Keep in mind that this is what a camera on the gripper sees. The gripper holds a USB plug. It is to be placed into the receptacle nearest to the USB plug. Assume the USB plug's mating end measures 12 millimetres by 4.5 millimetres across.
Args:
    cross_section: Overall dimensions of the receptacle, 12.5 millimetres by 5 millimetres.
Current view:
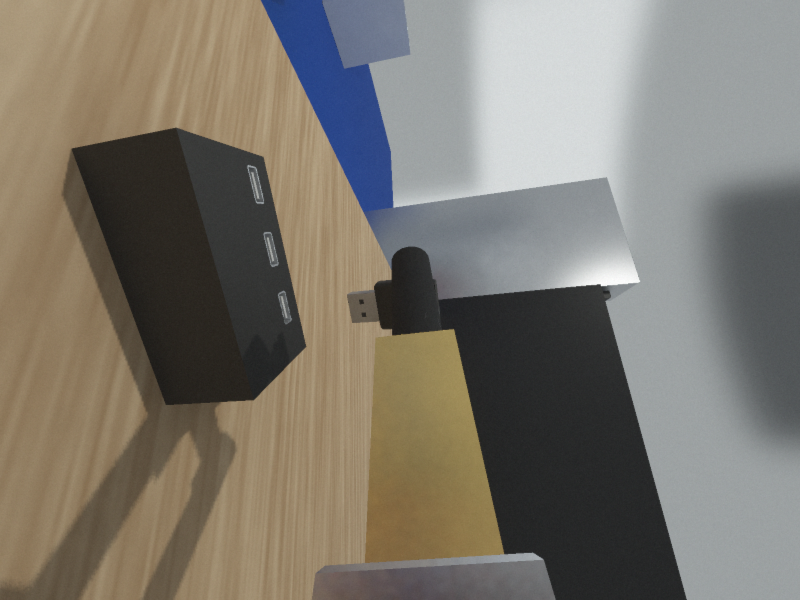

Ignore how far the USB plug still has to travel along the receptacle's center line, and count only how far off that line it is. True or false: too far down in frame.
True

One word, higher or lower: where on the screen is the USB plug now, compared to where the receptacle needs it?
lower

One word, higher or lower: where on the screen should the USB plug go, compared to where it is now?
higher

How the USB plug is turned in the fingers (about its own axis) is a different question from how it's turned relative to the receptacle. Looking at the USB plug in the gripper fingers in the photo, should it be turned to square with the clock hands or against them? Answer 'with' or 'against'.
against

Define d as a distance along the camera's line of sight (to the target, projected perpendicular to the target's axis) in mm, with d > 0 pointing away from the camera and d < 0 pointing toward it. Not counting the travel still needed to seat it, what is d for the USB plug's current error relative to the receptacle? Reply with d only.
-2.2

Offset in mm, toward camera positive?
2.2 mm

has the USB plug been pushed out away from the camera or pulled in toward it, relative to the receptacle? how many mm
pulled in toward the camera, 2.2 mm

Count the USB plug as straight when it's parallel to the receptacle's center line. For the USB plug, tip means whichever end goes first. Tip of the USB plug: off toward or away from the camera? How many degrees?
Away, 6.0°

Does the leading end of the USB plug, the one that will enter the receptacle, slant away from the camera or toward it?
away

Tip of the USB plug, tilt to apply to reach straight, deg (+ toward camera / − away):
6.0°
